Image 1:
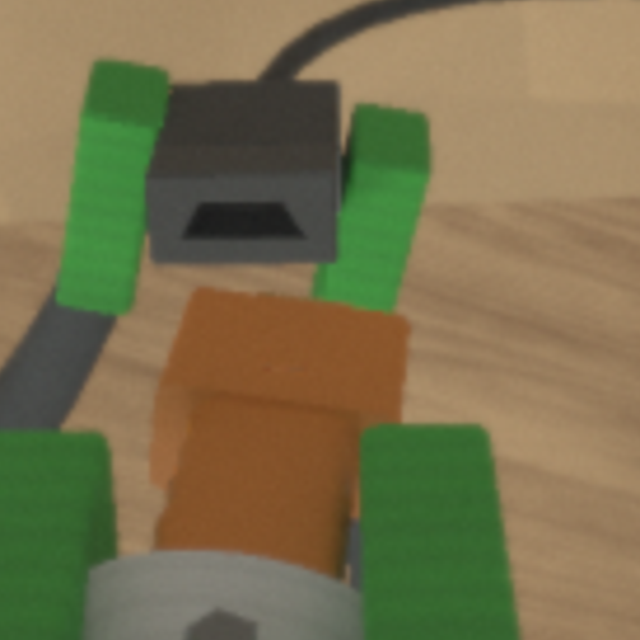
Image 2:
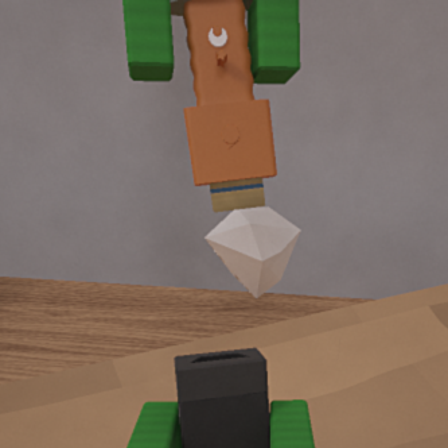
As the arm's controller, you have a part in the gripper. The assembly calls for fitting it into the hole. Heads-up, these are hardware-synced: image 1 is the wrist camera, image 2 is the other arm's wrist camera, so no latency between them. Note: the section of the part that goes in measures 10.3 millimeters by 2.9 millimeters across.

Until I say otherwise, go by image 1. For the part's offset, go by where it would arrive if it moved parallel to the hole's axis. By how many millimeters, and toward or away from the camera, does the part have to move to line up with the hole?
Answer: 6.3 mm away from the camera.
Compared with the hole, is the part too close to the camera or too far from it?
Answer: Too close
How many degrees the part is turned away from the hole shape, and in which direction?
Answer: 7° clockwise
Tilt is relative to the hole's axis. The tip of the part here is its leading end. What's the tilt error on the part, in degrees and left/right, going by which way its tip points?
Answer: 4° right
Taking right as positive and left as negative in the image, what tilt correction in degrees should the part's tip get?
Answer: -4°
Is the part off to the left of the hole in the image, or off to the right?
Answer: It's off to the right.
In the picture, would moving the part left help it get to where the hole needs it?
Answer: Yes
